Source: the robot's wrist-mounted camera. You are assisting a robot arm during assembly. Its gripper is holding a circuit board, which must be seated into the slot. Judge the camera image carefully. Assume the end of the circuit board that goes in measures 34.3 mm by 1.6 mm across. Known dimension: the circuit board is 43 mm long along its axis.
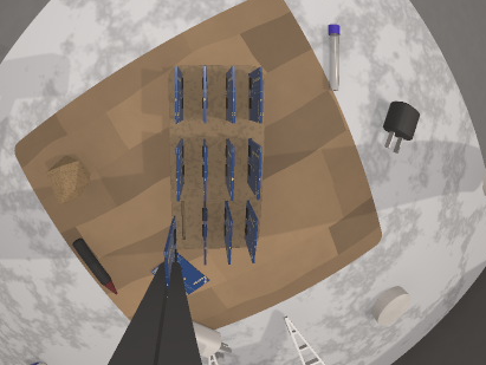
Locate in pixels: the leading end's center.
(175, 239)
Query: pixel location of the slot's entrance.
(183, 221)
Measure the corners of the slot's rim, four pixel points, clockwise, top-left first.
(181, 200), (184, 200), (185, 240), (182, 240)
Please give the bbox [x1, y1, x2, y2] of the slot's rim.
[181, 200, 185, 240]
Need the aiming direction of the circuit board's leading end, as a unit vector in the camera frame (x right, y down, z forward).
[0.01, -0.12, 0.99]
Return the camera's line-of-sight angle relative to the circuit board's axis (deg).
30°
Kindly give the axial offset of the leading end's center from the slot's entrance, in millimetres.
43 mm
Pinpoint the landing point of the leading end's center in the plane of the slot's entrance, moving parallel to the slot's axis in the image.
(180, 213)
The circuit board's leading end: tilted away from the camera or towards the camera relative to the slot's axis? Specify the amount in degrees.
0°
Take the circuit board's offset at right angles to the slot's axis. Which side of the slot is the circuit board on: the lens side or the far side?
the lens side
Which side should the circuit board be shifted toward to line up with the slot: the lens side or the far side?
the far side
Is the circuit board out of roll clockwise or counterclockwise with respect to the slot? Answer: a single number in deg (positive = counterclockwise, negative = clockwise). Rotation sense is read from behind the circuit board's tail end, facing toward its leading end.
0
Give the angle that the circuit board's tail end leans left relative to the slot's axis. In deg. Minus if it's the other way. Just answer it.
0
